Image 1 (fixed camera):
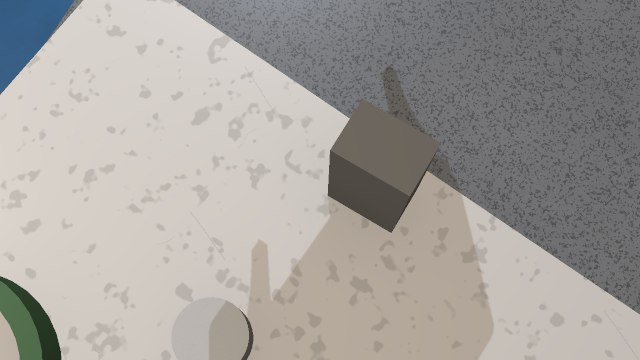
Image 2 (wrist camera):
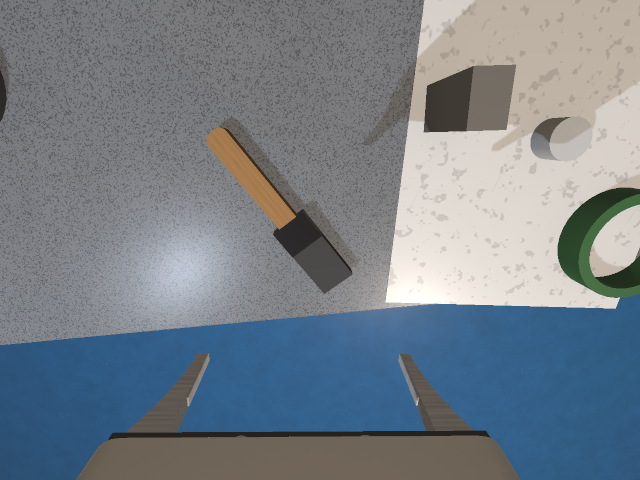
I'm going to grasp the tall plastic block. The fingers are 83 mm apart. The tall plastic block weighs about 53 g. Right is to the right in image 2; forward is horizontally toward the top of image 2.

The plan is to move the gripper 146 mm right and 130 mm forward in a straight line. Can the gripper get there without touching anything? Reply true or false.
true
